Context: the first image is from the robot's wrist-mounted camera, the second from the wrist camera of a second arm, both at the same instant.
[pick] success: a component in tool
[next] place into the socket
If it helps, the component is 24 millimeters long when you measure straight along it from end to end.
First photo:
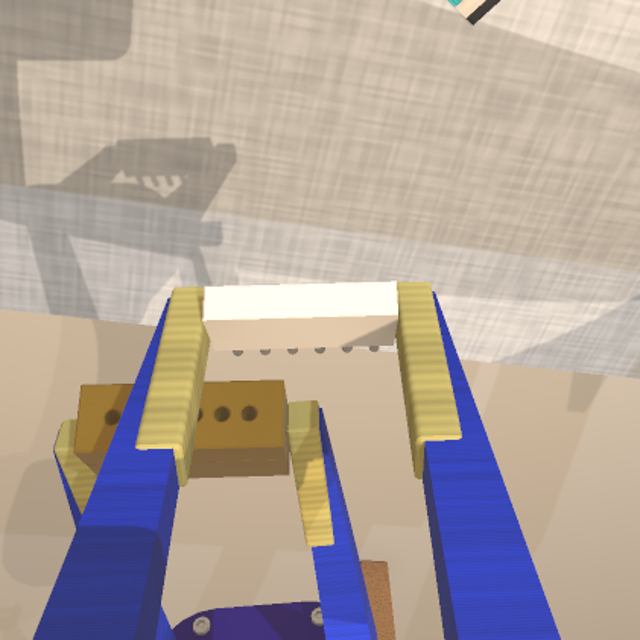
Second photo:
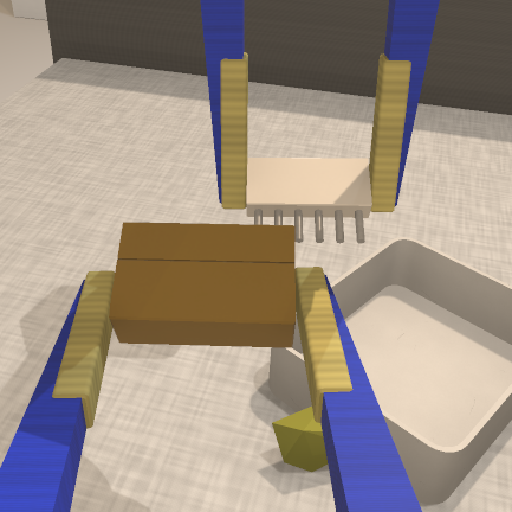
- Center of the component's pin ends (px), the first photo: (306,349)
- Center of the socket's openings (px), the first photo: (180,414)
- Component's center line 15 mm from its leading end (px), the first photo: (302,319)
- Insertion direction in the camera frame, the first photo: [-0.03, 0.45, 0.89]
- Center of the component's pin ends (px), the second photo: (309,240)
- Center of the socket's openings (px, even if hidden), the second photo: (210,238)
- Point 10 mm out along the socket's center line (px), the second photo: (212,203)
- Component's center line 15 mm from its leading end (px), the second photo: (307,191)
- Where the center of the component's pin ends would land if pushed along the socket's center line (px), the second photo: (309,262)
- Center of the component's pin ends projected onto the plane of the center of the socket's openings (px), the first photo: (307,360)
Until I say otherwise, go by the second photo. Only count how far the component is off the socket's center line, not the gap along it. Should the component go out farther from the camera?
No
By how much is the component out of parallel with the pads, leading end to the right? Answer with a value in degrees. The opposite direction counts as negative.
1
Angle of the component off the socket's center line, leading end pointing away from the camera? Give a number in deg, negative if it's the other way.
1
